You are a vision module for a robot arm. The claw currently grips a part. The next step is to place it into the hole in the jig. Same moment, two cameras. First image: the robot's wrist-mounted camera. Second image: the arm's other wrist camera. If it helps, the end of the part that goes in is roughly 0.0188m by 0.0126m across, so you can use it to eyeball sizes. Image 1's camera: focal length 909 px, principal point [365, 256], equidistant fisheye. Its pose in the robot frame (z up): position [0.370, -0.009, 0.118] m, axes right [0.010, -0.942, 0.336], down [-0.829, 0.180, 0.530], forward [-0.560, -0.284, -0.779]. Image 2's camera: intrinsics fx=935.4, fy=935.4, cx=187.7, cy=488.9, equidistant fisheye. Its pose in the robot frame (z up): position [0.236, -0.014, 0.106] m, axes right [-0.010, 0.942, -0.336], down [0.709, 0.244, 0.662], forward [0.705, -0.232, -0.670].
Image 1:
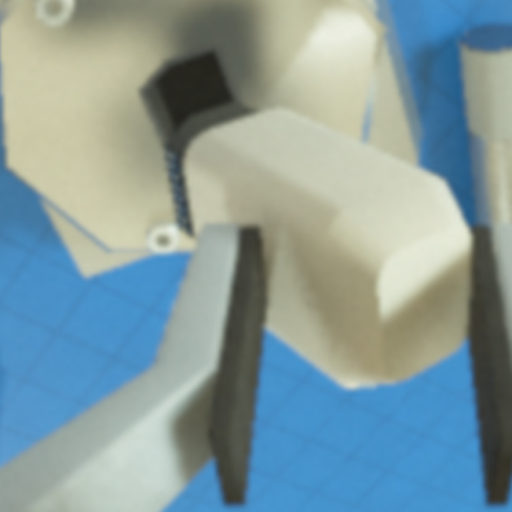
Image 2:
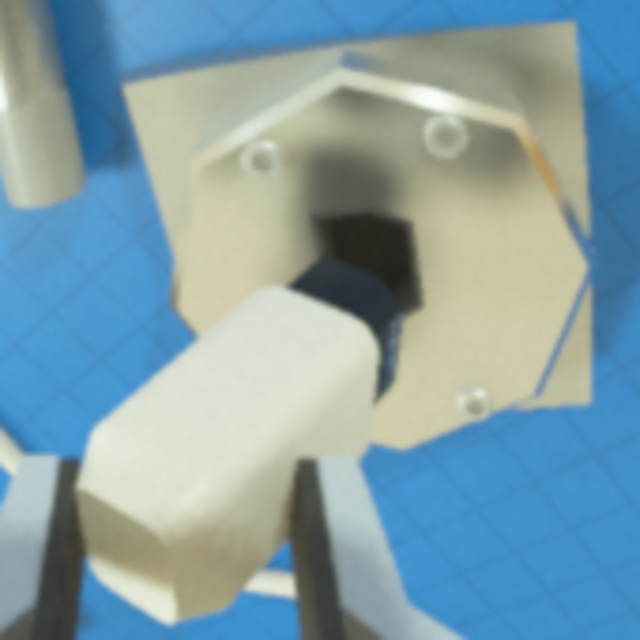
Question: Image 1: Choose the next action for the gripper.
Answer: Tilt the part's rear end 28° to the left and 9° further from the camera, pivoting on its tip. Twist it 14° anticlockwise, as seen from its rear end. Move the part 1 mm to the left and 1 mm nearer to the camera. Then push it straight in.
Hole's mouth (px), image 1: [196, 112]
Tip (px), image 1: [206, 173]
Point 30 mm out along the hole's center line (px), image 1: [204, 214]
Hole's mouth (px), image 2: [370, 270]
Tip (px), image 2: [360, 327]
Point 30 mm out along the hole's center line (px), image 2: [362, 383]
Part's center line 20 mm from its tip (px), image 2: [275, 410]
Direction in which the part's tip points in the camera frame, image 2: [0.62, -0.61, 0.49]
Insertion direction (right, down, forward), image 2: [0.19, -0.66, 0.73]
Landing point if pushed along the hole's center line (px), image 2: [365, 264]
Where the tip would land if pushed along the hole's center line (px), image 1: [202, 116]
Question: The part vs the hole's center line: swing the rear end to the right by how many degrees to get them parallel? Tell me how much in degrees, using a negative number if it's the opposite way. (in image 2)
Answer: 28
